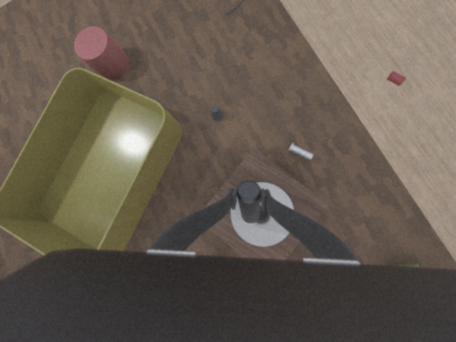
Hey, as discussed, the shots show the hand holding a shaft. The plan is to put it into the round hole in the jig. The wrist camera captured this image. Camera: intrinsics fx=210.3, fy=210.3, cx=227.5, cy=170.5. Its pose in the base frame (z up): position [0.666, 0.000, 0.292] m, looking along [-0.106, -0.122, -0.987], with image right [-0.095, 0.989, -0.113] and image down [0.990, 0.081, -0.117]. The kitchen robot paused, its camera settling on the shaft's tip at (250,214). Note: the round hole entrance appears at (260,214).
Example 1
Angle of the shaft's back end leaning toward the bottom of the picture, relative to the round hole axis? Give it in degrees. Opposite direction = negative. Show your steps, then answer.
Tip at (250,214)
50 mm back along its center line: (249,199)
If it were straight, that would be at (249,219)
The difference has a component of 19.8 px toward the top of the picture
At about 1.16 px/mm, that's 19.8 / 1.16 = 17.1 mm
Its back end leans asin(17.1 / 50) = 20° that way, so its tip points toward the bottom of the picture
Answer: -20
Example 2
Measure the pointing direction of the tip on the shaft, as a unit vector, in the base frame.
[0.34, 0.04, -0.94]
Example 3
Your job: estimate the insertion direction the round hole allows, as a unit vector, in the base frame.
[0.00, 0.00, -1.00]
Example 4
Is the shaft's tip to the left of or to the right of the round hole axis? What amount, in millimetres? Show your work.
Tip at (250,214), round hole at (260,214)
Gap along the axis ≈ 6.2 mm
Pushed straight in, it lands at (250,214)
Its miss has a component of 10.4 px to the left
Scale that way ≈ 0.9 px/mm
Offset = 10.4 / 0.9 = 11.6 mm
Answer: Left, 11.6 mm
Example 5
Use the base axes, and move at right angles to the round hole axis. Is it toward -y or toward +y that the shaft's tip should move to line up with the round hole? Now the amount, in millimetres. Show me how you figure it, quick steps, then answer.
Move to the right ≈ 11.6 mm, along [-0.10, 1.00, 0.00]
Move toward the bottom of the picture ≈ 0.3 mm, along [1.00, 0.10, 0.00]
y: 11.6 × 1.0 + 0.3 × 0.1 = 11.6 mm
Answer: +y, 11.6 mm
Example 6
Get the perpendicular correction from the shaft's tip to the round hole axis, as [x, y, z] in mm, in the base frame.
[-0.8, 11.6, 0.0]
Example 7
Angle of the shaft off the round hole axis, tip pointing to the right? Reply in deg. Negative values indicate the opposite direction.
0
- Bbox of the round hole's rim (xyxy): [251, 205, 269, 223]
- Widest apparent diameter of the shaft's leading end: 15 px
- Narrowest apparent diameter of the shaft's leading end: 14 px
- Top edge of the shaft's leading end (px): (250,207)
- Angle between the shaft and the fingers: 37°
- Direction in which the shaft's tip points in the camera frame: [0.11, 0.45, 0.89]
